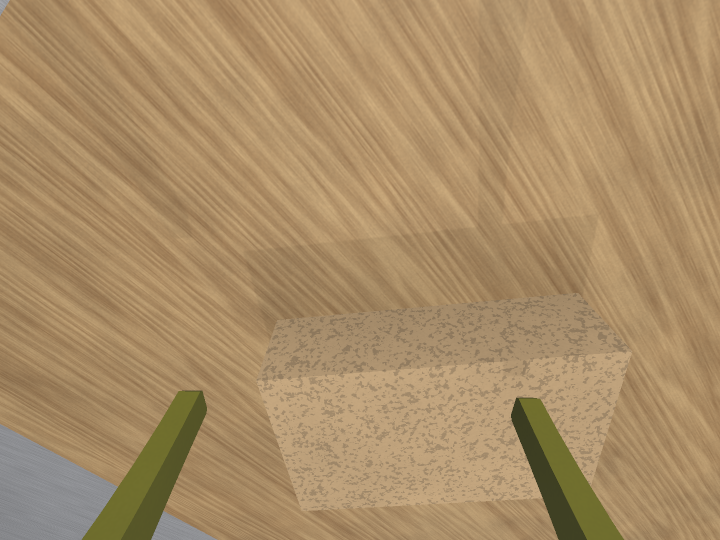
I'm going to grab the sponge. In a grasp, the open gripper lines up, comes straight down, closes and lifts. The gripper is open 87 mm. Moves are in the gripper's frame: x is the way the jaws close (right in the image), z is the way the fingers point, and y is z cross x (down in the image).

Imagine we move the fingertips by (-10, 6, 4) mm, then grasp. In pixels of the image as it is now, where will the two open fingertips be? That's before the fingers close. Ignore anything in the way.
(178, 402) and (469, 408)

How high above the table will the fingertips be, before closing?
35 mm

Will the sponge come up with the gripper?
No
